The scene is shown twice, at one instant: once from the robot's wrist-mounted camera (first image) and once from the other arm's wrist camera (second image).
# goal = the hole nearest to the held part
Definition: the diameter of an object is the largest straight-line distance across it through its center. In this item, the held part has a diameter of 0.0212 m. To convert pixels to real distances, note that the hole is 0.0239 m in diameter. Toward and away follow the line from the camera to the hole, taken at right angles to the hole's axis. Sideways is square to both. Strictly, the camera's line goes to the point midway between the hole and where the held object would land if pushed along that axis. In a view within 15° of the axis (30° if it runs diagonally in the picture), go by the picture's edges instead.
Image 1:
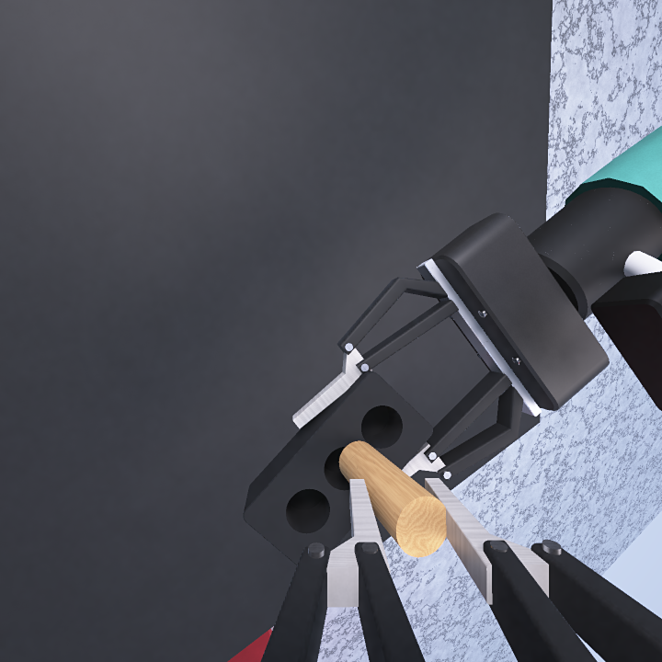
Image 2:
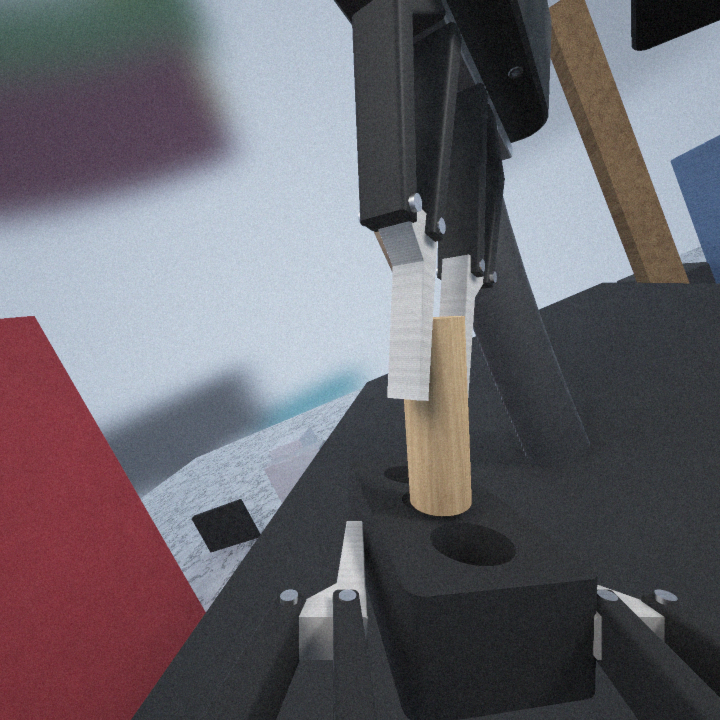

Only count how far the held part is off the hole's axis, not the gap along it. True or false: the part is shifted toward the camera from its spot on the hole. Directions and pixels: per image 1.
True
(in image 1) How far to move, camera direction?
2 mm away from the camera.
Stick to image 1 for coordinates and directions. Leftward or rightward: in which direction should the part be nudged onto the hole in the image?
Leftward
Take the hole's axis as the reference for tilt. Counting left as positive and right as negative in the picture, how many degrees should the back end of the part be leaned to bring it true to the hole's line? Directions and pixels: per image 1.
7°
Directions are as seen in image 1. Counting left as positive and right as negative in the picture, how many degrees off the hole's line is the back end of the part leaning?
-7°
